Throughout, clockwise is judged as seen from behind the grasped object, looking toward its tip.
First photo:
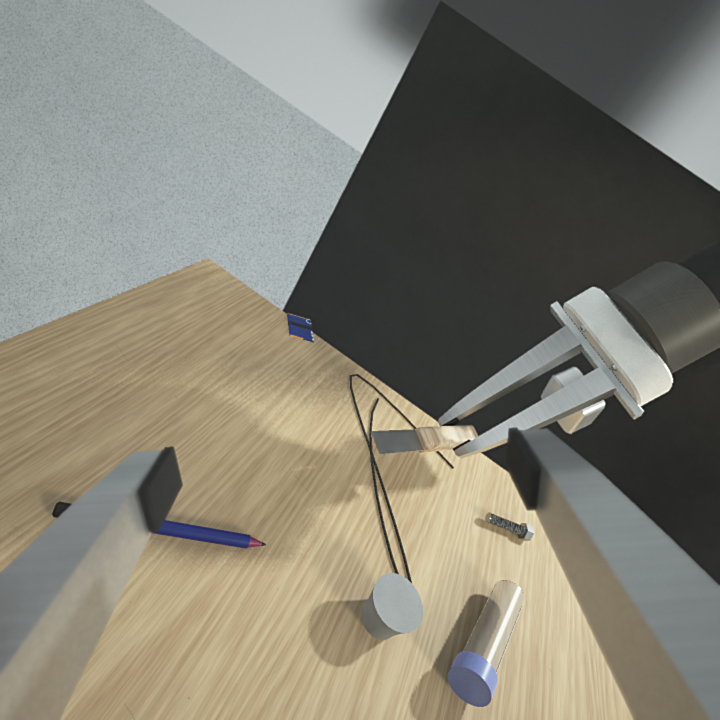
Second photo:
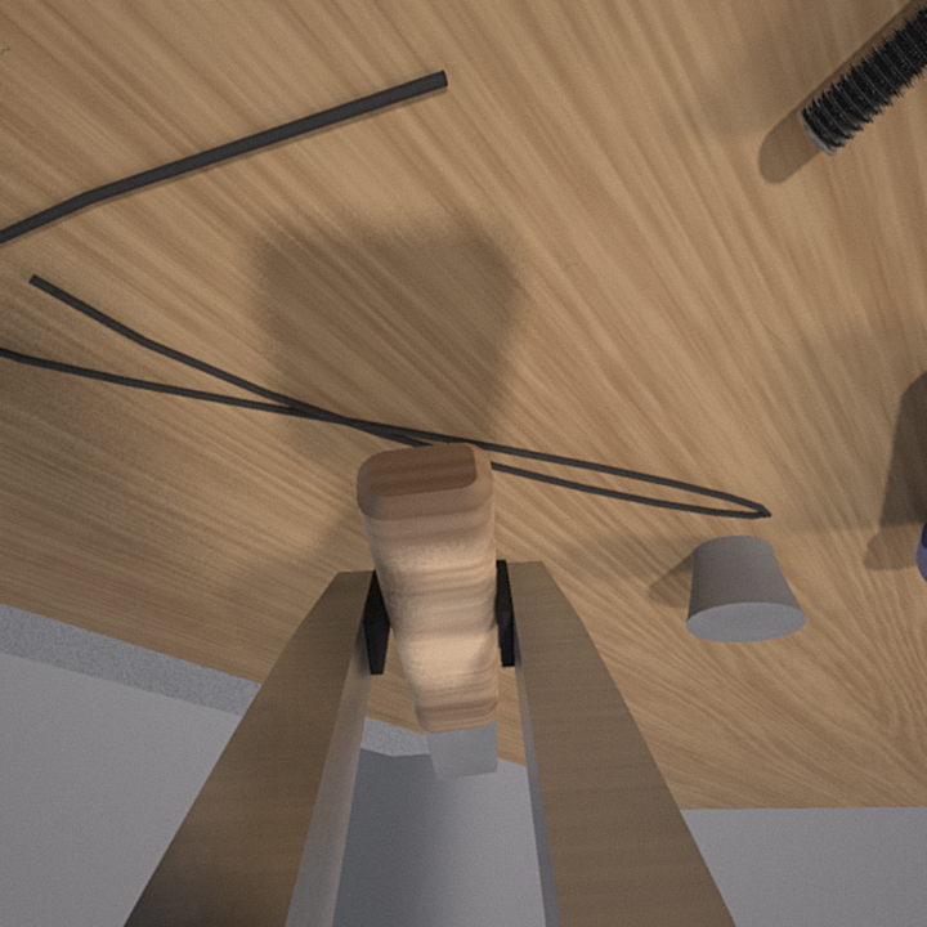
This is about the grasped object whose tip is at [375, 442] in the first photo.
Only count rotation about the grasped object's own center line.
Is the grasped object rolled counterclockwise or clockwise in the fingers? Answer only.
counterclockwise

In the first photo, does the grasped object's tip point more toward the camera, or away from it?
toward
